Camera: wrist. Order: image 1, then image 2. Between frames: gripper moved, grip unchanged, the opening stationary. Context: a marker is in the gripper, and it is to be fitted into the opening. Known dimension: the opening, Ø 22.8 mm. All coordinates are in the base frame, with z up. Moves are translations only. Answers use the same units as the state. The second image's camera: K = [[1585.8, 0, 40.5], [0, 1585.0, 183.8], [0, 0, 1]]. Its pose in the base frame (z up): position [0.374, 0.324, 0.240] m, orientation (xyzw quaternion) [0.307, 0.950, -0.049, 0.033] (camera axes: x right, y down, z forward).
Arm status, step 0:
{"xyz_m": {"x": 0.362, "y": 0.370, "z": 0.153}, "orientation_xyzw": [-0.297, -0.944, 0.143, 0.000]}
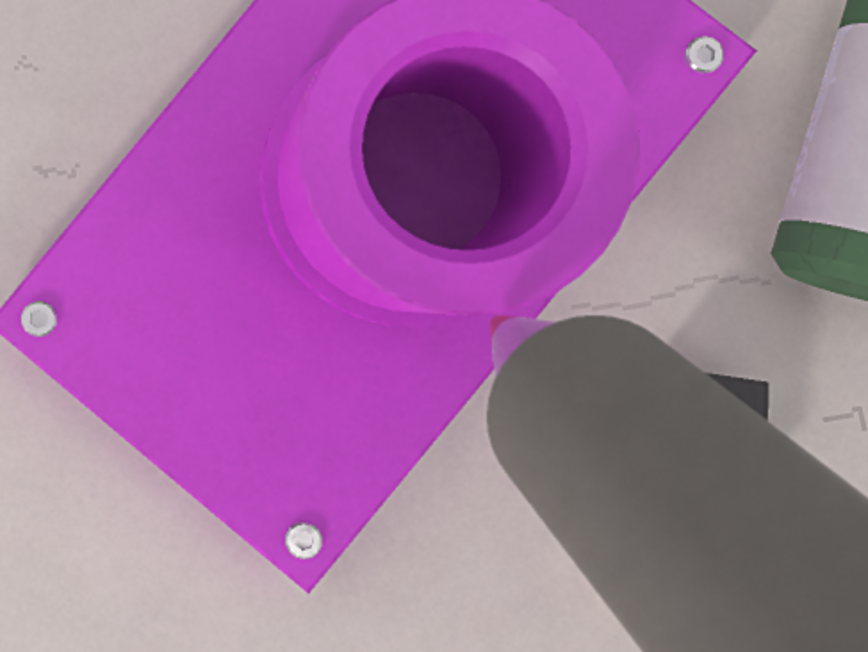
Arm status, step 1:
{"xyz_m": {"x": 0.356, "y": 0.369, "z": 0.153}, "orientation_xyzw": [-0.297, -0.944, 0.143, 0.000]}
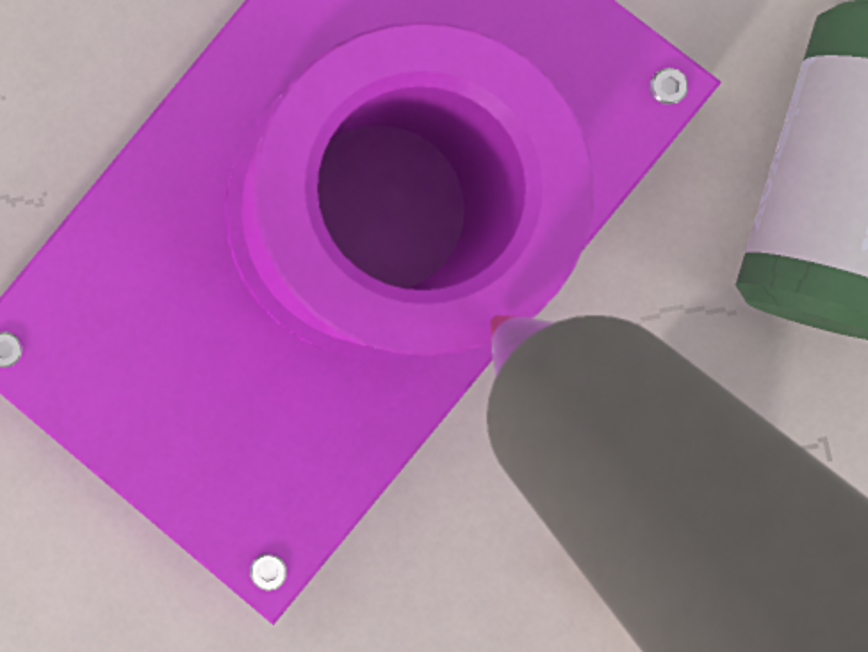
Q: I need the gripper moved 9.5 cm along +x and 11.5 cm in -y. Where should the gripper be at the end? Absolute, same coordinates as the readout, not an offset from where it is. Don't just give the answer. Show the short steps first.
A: Now at {"x": 0.356, "y": 0.369, "z": 0.153}
Move by {"x": 0.095, "y": -0.115, "z": 0.000}
x: 0.356 + 0.095 = 0.451
y: 0.369 - 0.115 = 0.254
z: 0.153 + 0.000 = 0.153
Answer: {"x": 0.451, "y": 0.254, "z": 0.153}
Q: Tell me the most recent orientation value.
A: [-0.297, -0.944, 0.143, 0.000]
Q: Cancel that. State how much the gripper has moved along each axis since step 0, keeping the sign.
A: {"x": -0.006, "y": -0.001, "z": 0.000}
